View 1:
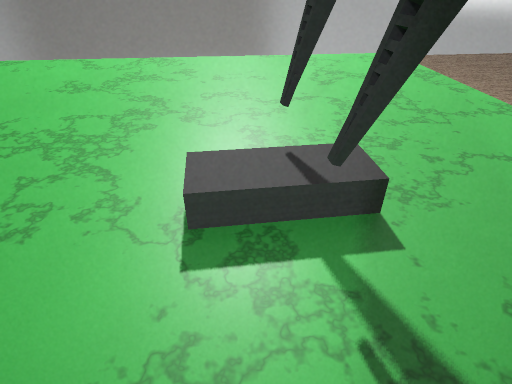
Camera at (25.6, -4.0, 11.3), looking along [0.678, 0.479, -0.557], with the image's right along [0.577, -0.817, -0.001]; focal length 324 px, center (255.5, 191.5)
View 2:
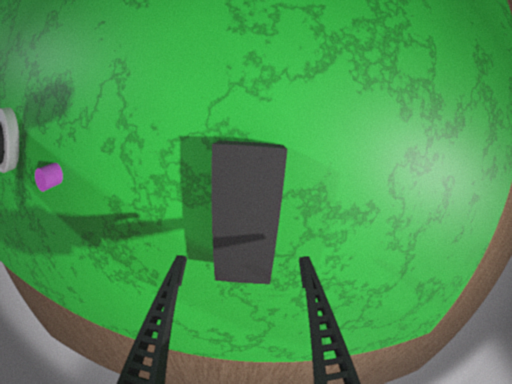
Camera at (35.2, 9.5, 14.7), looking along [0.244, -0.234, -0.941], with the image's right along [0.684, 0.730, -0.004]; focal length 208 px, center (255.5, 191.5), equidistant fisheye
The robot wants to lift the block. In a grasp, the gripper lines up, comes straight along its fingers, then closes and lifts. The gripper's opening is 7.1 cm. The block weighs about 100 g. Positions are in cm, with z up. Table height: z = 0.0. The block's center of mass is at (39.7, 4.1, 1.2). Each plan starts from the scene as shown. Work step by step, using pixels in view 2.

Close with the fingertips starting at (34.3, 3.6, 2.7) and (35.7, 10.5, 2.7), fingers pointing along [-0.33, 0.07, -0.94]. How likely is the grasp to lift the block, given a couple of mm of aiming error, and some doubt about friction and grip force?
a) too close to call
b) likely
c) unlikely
Open fingertips: (178, 177) and (277, 114)
Their height above the table: 2.7 cm
Way in: clear.
Between the pads: nothing. They close 0.4 cm short of it.
Answer: c

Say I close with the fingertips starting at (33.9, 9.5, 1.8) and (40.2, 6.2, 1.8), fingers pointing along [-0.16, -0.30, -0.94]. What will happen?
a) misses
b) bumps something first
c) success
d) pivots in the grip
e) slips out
Open fingertips: (242, 104) and (271, 208)
Their height above the table: 1.8 cm
Way in: a finger hits the block at (279, 217).
Answer: b
